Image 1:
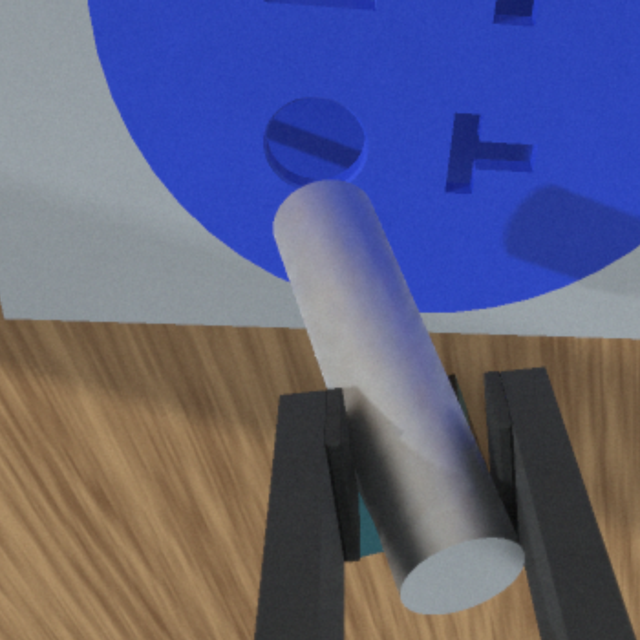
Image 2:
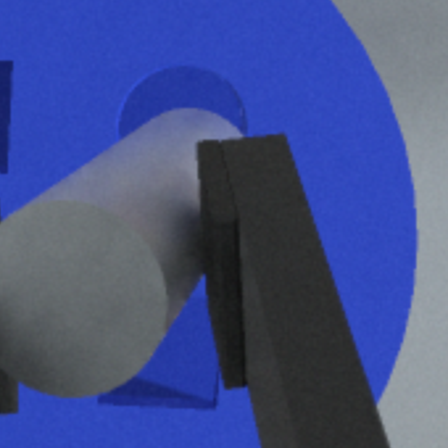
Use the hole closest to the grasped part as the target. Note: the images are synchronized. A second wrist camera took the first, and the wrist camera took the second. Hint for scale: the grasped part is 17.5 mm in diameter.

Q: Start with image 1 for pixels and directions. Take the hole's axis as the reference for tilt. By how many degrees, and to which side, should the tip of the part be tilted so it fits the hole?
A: 13° to the right
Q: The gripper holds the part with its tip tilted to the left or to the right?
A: The tip is tilted to the left.
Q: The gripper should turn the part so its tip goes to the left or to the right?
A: So the tip goes to the right.
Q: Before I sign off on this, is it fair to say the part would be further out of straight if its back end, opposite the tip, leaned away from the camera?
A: Yes
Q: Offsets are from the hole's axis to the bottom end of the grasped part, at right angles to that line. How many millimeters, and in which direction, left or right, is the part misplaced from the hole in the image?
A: 1.0 mm, right
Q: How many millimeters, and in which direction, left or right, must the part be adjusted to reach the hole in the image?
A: 1.0 mm, left
